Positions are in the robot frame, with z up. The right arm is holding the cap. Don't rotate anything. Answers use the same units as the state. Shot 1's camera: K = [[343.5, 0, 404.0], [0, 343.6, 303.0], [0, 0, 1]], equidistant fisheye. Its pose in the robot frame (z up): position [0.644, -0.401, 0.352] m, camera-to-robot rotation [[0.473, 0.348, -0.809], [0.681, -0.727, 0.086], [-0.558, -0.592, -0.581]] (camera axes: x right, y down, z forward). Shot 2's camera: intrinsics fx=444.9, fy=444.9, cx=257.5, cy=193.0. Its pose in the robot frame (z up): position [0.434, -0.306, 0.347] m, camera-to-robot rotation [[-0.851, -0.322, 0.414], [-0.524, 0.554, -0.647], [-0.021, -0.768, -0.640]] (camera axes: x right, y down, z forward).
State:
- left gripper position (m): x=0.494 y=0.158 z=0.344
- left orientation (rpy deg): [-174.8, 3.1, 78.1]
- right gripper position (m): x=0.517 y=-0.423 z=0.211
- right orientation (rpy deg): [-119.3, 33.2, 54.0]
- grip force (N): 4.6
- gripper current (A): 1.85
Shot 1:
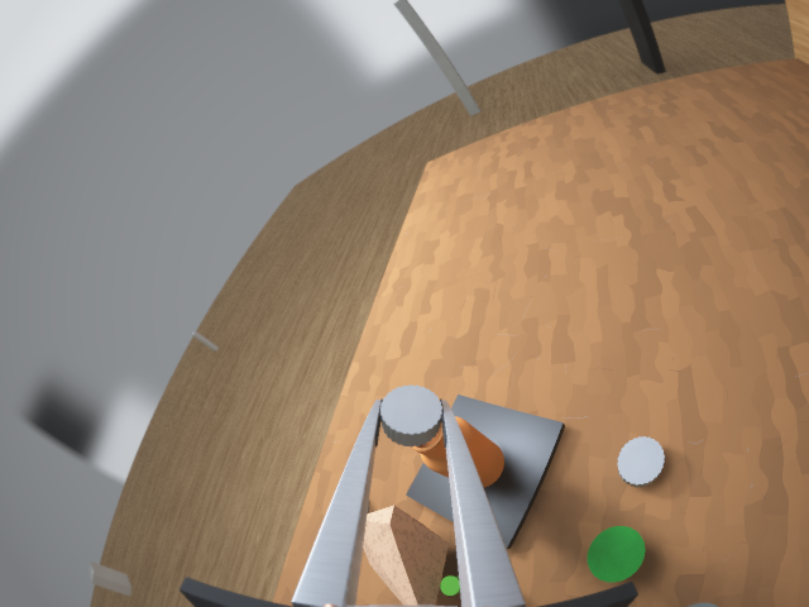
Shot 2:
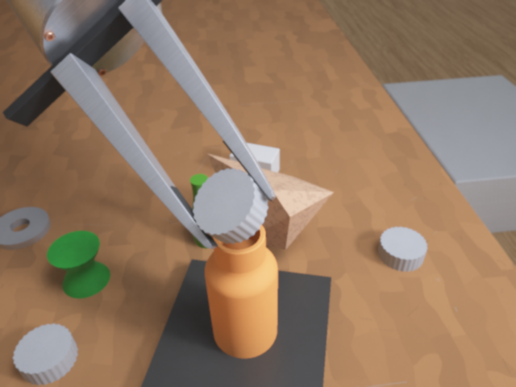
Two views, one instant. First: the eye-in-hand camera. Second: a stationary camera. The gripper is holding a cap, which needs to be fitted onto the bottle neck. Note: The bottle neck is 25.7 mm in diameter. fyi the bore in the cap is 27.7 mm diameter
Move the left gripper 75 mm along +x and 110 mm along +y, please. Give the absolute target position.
x=0.569 y=0.268 z=0.344
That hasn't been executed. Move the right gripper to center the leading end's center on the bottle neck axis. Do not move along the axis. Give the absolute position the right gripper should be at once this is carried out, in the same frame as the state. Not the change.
x=0.517 y=-0.423 z=0.211
